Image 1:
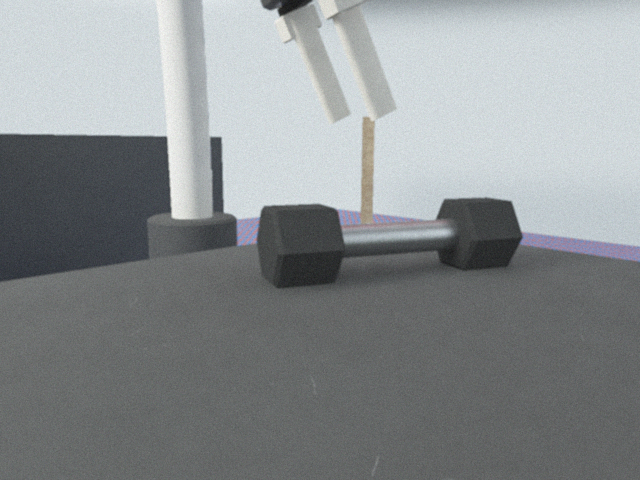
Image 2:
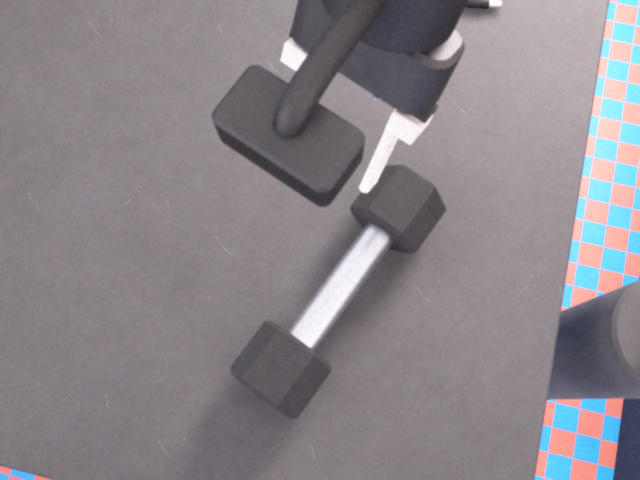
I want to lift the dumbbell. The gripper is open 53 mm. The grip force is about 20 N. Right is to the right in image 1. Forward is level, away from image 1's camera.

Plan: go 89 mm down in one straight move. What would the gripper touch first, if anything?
The dumbbell
